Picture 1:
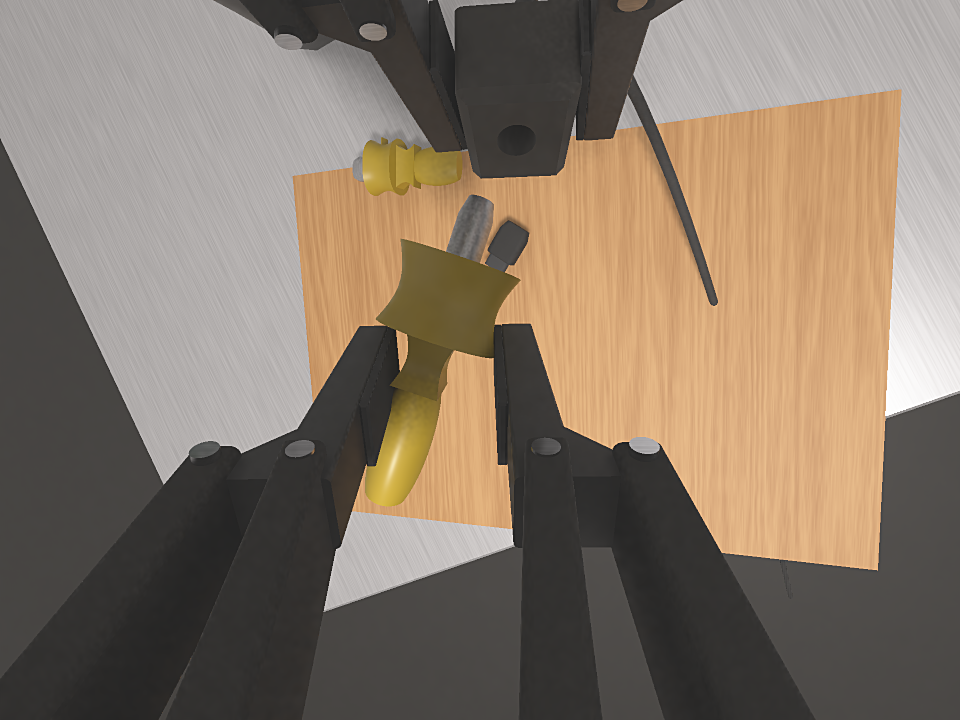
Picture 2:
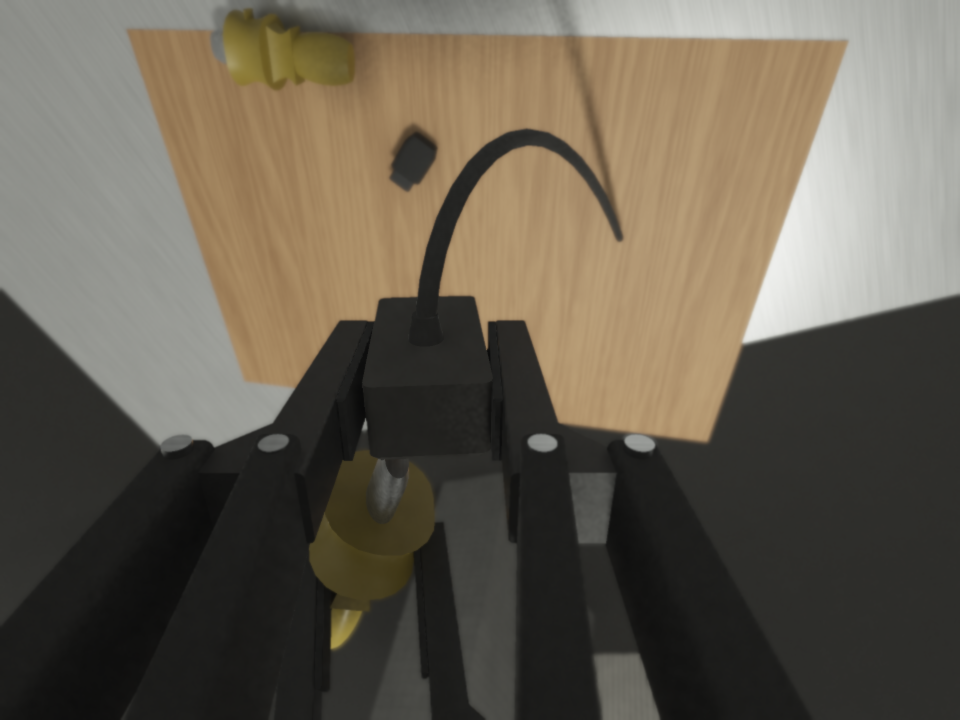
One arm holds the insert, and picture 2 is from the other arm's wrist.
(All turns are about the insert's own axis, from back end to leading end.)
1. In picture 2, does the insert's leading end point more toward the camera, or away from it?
toward

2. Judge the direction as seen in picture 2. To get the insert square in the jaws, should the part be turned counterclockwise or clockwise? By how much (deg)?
counterclockwise, 1°
